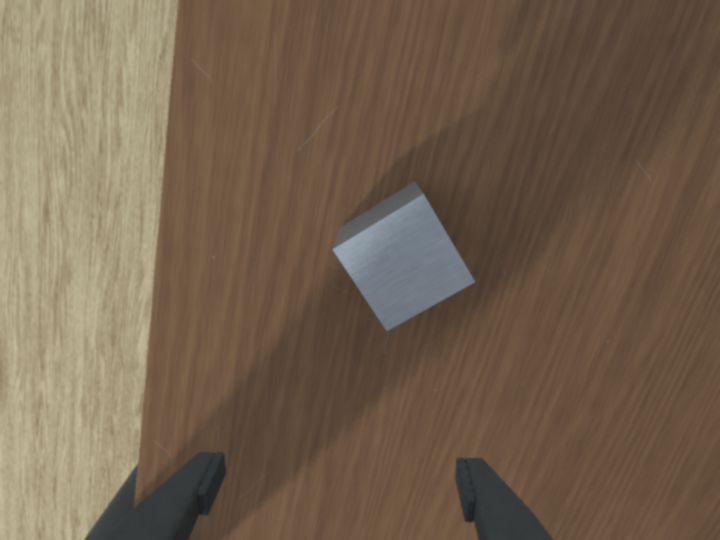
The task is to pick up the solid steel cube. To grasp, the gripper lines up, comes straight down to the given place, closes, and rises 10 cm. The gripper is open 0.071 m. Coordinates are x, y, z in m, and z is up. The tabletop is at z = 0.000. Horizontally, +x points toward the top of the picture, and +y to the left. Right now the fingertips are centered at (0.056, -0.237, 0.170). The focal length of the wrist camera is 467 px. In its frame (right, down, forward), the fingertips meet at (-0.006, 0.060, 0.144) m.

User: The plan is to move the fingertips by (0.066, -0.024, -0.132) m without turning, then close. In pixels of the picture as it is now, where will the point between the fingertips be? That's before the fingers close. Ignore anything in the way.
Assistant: (400, 191)

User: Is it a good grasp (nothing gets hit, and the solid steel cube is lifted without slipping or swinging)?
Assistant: No

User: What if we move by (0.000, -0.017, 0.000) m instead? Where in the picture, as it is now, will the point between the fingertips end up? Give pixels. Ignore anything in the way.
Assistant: (395, 465)

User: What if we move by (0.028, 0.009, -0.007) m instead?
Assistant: (312, 371)

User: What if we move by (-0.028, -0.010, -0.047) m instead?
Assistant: (371, 443)
